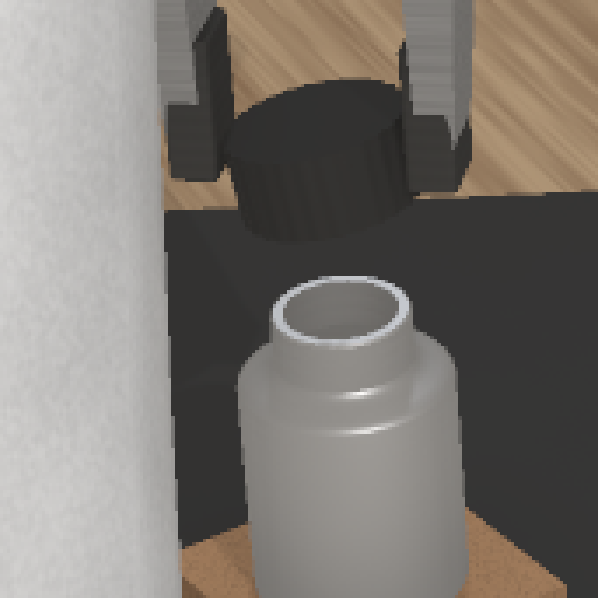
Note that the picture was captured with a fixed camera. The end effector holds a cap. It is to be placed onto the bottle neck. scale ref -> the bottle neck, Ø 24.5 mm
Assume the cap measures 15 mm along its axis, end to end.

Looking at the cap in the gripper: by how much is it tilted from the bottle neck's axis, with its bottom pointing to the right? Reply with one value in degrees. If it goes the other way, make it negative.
9
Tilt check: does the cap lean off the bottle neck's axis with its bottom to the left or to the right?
Right
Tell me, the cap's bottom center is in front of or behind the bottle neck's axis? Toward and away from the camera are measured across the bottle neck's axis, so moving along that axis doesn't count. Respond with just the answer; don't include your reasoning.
In front
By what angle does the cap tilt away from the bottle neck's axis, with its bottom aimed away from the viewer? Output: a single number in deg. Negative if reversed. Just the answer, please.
-4
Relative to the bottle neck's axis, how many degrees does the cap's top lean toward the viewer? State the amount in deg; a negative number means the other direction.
-4
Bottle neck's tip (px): (340, 309)
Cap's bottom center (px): (333, 198)
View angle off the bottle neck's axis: 60 degrees
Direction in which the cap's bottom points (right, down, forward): [0.22, 0.90, 0.37]
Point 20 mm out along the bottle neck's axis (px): (332, 207)
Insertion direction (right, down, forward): [0.07, 0.90, 0.42]
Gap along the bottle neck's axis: 24 mm
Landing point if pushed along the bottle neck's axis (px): (343, 323)
